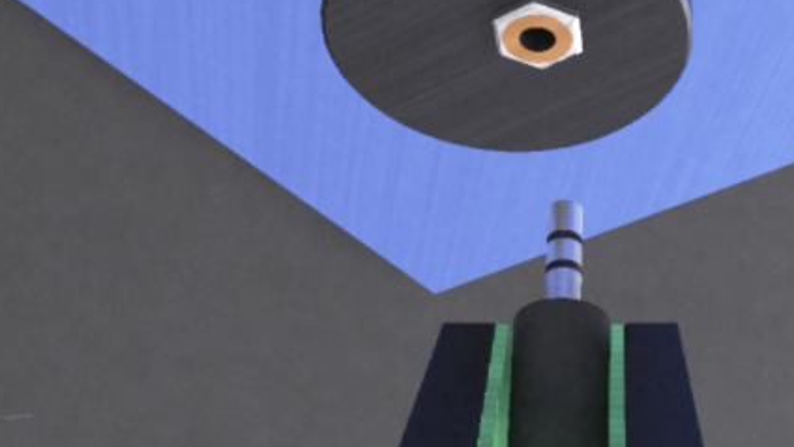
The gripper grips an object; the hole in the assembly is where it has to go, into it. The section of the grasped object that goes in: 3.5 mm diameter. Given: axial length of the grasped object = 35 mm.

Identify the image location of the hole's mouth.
[537, 39]
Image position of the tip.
[565, 205]
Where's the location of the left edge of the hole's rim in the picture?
[518, 38]
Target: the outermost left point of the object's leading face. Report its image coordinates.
[553, 205]
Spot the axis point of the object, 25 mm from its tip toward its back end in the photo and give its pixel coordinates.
[559, 426]
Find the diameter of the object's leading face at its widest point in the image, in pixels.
24 px
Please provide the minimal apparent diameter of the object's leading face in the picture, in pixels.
14 px
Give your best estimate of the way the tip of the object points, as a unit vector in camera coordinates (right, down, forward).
[0.00, -0.82, 0.57]
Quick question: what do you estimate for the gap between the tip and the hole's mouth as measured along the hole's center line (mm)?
11 mm
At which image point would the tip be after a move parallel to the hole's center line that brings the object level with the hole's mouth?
[567, 125]
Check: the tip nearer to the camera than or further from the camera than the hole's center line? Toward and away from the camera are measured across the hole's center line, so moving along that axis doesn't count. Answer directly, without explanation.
Further
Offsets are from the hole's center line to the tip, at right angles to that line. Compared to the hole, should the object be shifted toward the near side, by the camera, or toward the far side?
Toward the near side, 13 mm.
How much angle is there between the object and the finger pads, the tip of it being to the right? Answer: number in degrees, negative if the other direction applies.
0
